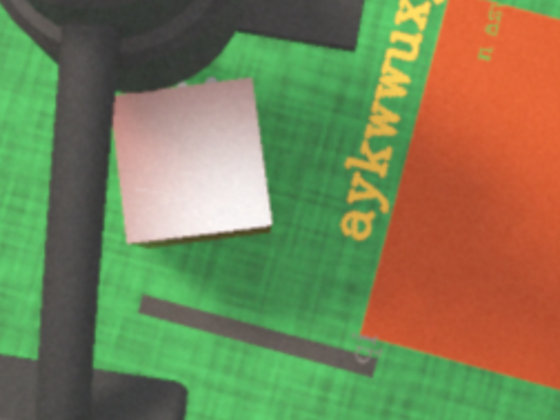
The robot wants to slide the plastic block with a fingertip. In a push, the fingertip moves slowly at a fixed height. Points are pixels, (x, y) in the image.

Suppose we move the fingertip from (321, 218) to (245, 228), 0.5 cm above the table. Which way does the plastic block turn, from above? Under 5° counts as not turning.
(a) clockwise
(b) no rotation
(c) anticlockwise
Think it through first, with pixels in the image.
In the image, it goes mostly left.
The center of mass is at (196, 169). Projected to the push's height, it's at (200, 175).
The push's line passes below the center of mass.
Pushing left, below the center of mass, turns it clockwise.
Answer: a
